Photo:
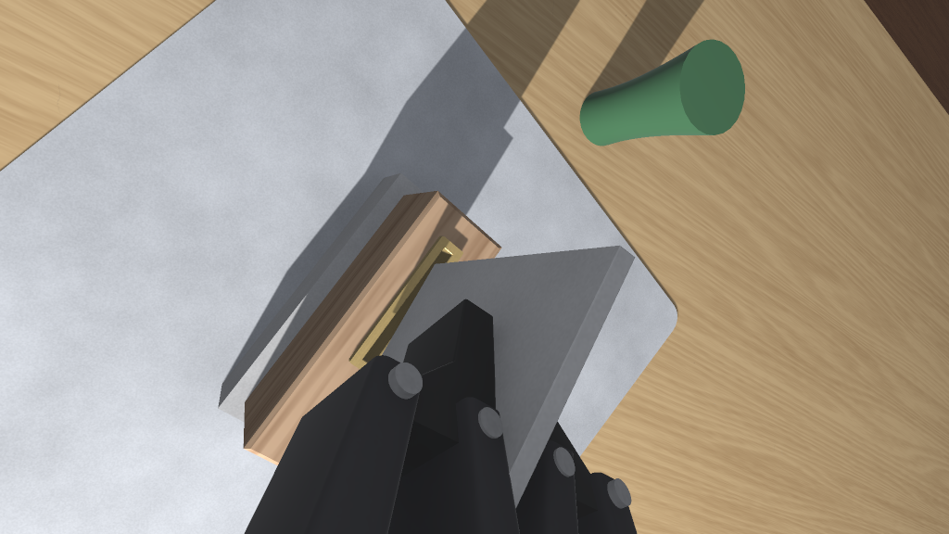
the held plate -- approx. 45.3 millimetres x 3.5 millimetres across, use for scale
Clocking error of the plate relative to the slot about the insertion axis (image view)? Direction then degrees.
CCW 5 deg
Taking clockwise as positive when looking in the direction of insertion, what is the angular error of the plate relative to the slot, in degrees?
-5°
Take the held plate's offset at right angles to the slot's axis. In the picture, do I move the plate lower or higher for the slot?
Move it higher in the picture.
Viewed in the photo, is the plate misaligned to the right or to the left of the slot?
Left
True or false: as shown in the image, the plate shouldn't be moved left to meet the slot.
True
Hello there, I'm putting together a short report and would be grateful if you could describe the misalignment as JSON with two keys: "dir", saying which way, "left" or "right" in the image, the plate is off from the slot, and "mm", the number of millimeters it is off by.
{"dir": "left", "mm": 4.6}
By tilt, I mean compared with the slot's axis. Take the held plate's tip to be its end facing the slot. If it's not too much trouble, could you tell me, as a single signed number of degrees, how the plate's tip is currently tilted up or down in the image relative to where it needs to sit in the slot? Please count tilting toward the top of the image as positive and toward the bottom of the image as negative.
-7°
